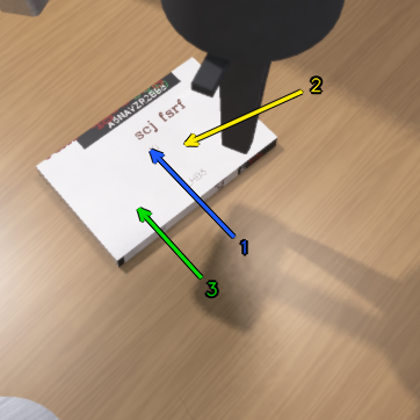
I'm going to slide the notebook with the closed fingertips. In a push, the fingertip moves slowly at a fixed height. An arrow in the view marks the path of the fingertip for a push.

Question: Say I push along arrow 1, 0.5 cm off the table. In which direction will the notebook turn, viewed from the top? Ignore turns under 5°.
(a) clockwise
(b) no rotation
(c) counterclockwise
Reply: b
